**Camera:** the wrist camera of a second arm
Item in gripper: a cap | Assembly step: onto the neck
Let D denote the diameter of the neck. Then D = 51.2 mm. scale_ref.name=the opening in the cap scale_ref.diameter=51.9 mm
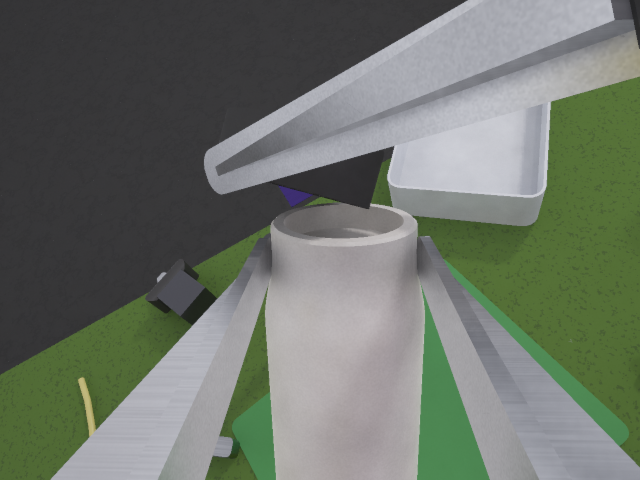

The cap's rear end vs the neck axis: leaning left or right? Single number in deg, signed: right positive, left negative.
17
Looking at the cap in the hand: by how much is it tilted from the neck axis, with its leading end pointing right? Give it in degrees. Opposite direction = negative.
-17
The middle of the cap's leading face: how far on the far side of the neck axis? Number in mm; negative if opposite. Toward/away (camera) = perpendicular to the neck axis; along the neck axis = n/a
3
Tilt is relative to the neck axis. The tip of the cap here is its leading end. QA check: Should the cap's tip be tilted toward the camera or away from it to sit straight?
The tip should be tilted 13° away from the camera.
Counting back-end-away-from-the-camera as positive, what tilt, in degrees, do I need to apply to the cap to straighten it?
-13 degrees
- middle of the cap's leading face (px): (291, 188)
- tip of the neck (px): (343, 219)
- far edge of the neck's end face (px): (339, 202)
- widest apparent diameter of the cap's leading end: 162 px
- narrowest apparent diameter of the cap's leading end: 1 px
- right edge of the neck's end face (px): (413, 217)
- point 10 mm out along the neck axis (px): (343, 191)
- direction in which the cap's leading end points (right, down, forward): [-0.26, 0.96, 0.07]
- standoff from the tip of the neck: 11 mm
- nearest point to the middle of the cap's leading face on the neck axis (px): (343, 189)
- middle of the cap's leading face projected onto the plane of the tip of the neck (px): (293, 218)
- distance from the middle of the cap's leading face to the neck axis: 18 mm
